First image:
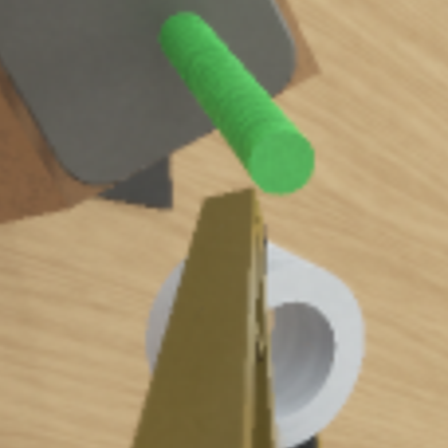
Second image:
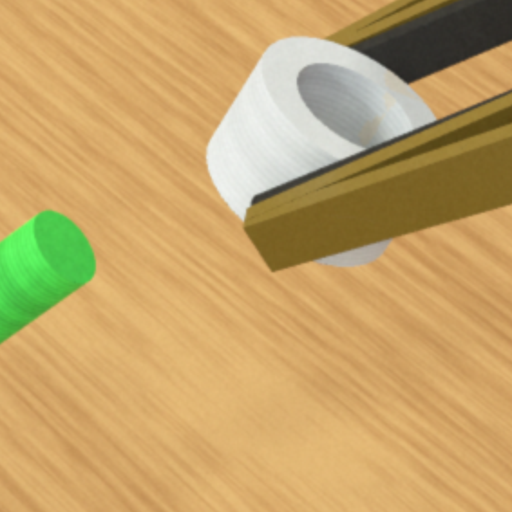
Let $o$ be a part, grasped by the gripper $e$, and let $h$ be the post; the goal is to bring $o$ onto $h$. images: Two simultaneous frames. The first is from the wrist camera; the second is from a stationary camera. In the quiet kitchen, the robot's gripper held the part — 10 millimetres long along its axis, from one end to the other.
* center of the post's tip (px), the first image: [282, 163]
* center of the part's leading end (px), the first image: [225, 324]
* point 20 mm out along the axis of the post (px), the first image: [334, 230]
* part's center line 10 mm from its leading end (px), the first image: [282, 359]
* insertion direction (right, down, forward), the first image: [-0.22, -0.30, 0.93]
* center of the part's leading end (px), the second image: [297, 195]
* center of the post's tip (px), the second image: [65, 246]
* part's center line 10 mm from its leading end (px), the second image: [353, 110]
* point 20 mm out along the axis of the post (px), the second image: [234, 124]
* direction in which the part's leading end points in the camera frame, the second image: [-0.47, 0.71, 0.52]
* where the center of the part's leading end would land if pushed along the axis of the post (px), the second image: [177, 278]
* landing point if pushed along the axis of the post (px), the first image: [197, 267]
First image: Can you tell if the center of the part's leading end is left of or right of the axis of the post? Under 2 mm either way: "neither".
left
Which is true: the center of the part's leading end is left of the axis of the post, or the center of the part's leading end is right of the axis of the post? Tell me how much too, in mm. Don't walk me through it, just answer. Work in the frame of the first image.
left, 9 mm
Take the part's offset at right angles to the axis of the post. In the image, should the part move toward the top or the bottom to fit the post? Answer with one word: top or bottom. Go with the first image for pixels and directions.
top
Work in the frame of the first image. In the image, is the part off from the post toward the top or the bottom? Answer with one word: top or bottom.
bottom
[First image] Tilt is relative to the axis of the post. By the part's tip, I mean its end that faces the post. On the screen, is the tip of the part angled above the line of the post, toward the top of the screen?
No
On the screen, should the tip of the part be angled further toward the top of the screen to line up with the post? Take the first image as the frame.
Yes
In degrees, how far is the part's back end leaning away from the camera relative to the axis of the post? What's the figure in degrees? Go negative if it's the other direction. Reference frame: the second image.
-5
